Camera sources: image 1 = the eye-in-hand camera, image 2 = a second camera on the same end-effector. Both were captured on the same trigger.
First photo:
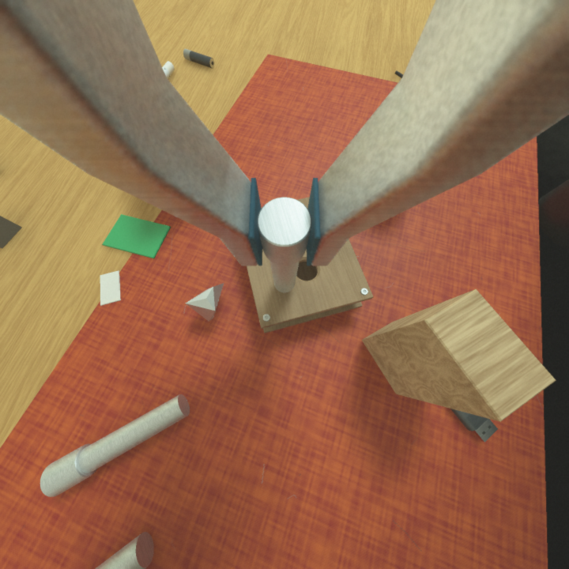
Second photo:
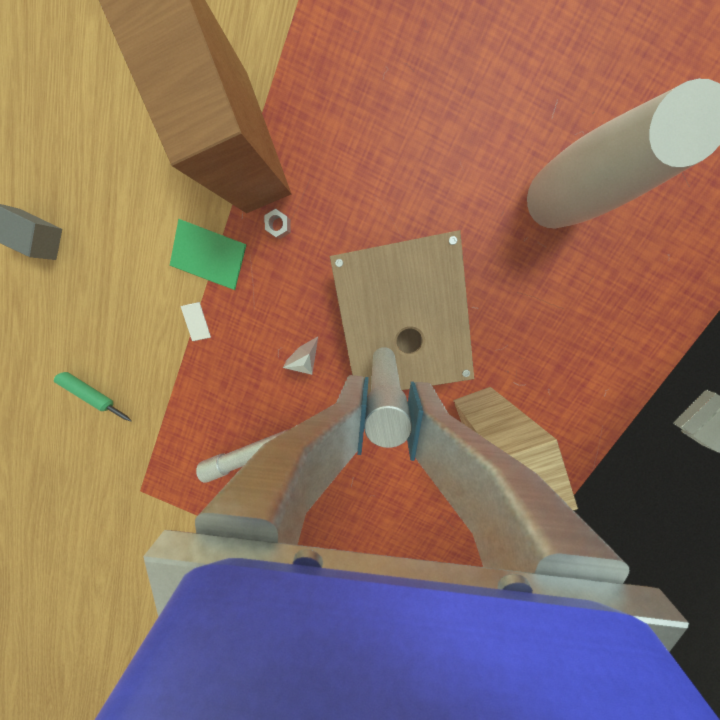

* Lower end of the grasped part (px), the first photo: (284, 282)
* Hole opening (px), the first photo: (306, 269)
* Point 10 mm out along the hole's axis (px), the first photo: (307, 263)
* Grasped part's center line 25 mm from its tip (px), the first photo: (284, 272)
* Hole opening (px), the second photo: (409, 341)
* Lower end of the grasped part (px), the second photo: (383, 357)
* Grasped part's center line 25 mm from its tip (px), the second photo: (384, 371)
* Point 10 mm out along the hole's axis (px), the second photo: (411, 344)
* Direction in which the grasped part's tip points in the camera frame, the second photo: [0.06, -0.33, 0.94]
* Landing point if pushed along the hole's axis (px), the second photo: (383, 356)
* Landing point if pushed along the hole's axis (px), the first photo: (284, 284)
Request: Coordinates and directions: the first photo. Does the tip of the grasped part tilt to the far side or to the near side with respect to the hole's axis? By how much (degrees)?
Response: 6° to the far side
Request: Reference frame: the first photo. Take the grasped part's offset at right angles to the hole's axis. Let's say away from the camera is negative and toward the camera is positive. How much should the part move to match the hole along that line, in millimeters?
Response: -14 mm
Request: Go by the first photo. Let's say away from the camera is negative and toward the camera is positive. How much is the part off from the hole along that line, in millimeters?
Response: +14 mm
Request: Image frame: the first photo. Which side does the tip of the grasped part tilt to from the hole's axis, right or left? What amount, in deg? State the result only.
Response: 1° left
